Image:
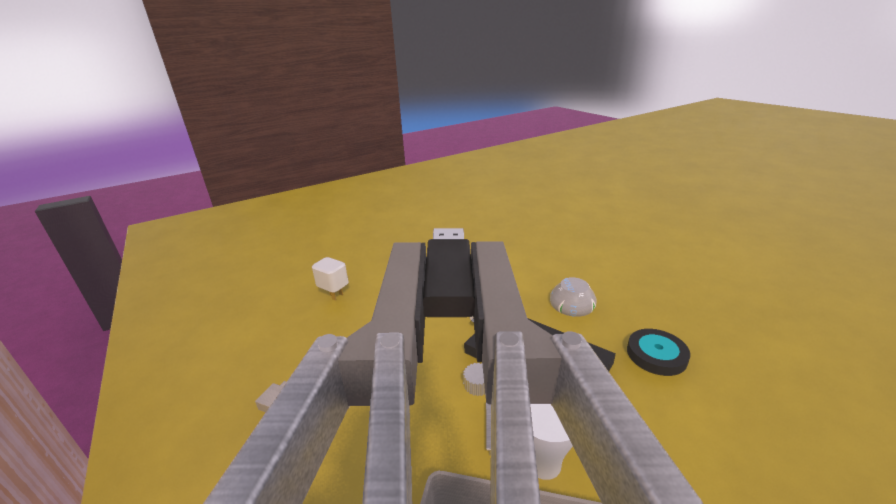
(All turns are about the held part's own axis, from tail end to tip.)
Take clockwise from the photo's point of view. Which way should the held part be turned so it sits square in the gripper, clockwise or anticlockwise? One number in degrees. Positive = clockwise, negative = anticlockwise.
0
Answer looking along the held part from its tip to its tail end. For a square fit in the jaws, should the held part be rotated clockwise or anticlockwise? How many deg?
0°
